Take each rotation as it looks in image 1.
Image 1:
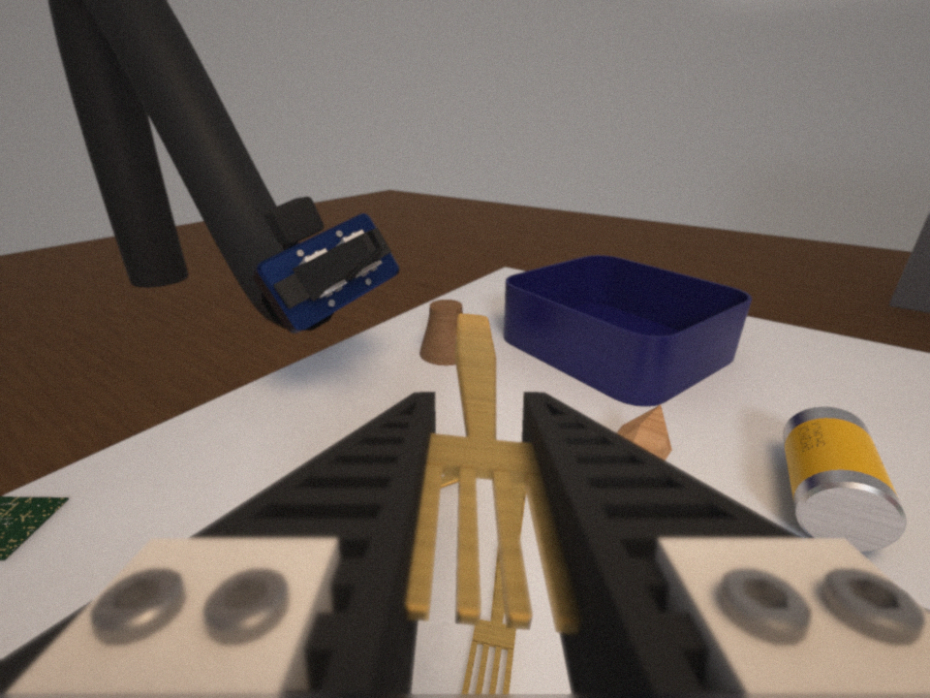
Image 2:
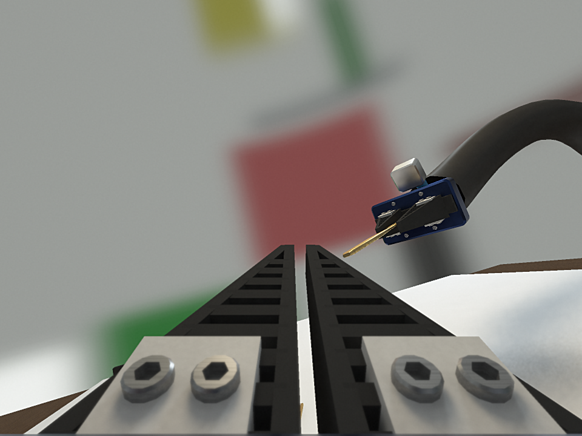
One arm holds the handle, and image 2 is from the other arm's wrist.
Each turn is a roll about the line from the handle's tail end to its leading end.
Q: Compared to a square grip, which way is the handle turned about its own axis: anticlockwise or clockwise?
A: clockwise

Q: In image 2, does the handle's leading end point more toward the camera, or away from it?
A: toward
